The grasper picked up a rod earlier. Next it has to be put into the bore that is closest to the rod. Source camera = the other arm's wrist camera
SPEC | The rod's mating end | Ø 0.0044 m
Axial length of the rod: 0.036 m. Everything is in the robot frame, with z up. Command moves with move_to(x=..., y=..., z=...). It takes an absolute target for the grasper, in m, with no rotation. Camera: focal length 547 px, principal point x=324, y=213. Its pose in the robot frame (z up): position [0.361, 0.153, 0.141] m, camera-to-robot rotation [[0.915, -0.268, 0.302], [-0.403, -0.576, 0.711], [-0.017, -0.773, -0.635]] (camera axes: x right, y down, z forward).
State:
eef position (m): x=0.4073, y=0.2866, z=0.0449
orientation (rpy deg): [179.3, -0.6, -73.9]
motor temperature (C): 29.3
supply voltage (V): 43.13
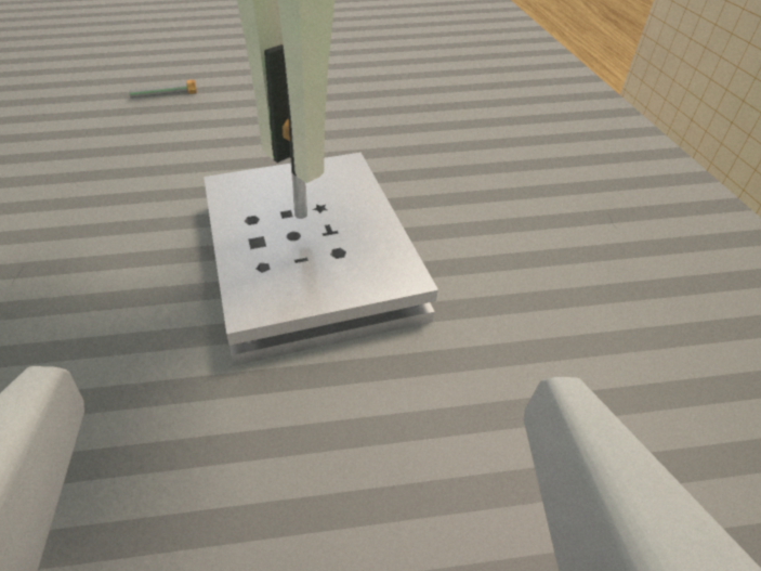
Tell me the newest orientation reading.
[179.3, -0.6, -73.9]
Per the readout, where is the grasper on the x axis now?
0.4073 m
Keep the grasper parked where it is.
move_to(x=0.4073, y=0.2866, z=0.0449)
